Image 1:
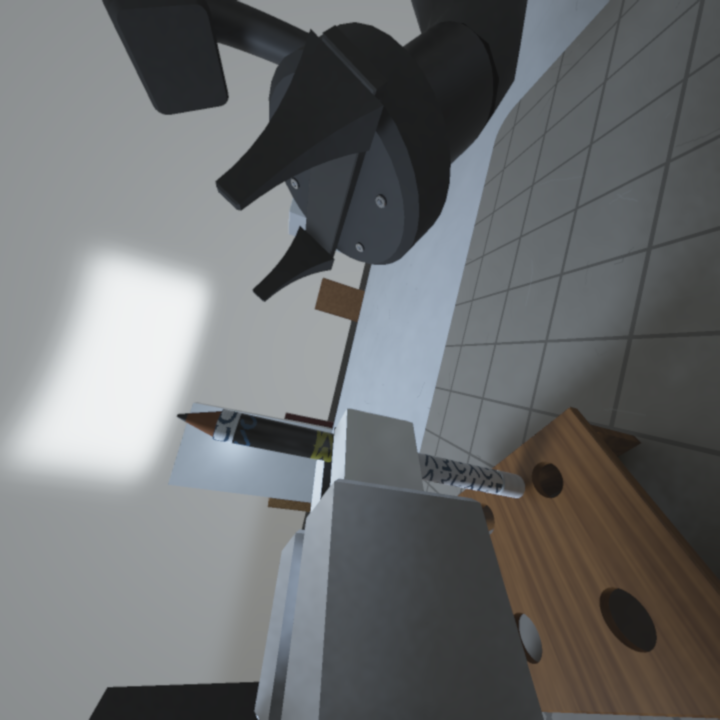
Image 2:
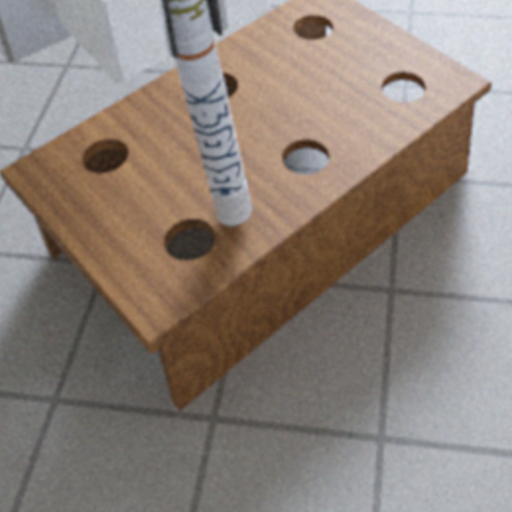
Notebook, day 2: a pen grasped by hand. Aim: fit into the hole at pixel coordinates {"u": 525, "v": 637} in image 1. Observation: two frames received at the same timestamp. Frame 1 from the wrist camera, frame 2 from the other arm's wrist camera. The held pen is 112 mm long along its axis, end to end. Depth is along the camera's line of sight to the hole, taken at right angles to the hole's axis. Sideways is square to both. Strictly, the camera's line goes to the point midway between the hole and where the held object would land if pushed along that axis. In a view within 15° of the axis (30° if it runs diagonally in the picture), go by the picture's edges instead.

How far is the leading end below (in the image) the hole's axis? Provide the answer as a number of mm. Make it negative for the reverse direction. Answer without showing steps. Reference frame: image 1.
-42
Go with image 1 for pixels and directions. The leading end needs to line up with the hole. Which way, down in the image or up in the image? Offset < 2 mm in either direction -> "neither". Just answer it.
Down
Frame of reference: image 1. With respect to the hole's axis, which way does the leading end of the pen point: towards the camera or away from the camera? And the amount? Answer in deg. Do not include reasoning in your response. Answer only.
Away, 4 degrees
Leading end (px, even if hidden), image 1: (517, 486)
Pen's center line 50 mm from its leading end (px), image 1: (396, 461)
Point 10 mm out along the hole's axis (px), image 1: (499, 636)
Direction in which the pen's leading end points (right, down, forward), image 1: [0.91, 0.29, 0.29]
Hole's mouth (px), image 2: (216, 86)
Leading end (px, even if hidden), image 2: (234, 212)
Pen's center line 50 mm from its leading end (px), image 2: (193, 46)
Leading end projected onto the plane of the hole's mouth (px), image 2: (235, 217)
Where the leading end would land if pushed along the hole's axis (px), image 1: (520, 486)
